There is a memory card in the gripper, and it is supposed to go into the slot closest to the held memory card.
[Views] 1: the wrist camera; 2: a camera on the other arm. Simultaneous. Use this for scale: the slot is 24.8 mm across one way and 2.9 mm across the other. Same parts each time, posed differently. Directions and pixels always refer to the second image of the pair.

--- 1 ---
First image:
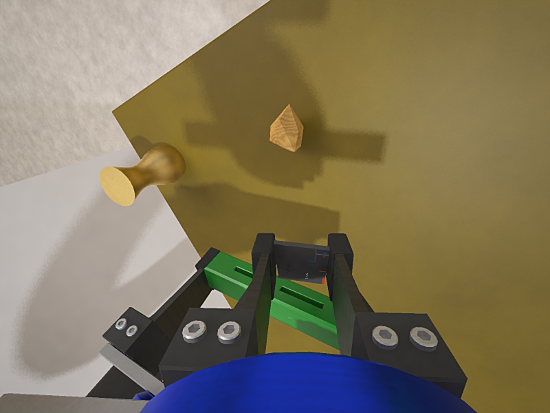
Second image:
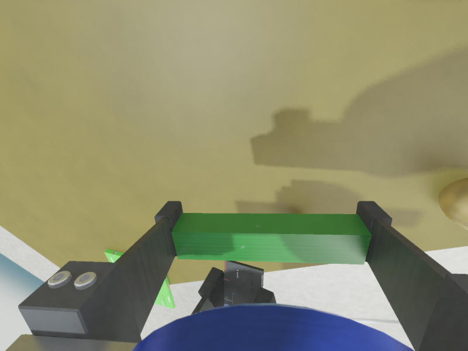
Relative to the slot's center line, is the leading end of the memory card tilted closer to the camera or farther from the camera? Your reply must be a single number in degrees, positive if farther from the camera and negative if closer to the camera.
9.9
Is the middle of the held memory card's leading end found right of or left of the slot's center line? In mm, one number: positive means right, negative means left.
1.7
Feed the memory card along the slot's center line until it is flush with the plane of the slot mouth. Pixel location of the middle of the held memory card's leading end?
(242, 248)

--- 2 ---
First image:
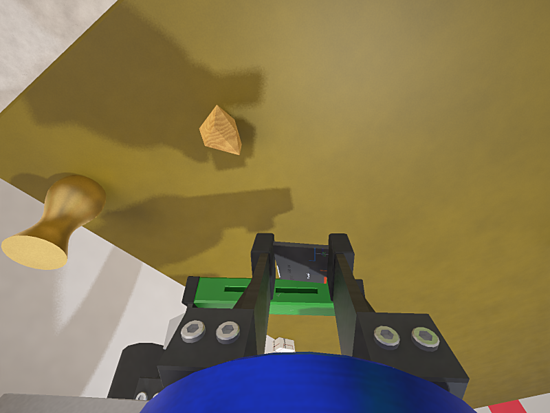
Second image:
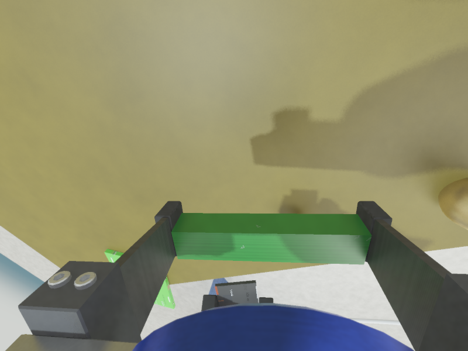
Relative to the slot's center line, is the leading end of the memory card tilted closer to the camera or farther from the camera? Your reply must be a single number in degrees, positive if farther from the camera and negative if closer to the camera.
-2.0
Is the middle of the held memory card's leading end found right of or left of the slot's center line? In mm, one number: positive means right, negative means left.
-3.8
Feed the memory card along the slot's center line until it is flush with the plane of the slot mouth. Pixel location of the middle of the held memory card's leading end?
(232, 254)
